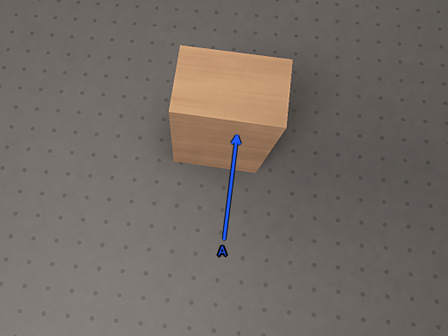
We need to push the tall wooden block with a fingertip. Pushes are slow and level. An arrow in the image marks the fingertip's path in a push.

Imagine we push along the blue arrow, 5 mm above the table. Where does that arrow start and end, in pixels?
From (224, 239) to (236, 136)

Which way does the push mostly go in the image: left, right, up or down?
up

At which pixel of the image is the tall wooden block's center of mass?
(223, 118)

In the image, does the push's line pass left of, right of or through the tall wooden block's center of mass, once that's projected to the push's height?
Right of it

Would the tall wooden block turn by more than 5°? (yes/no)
yes
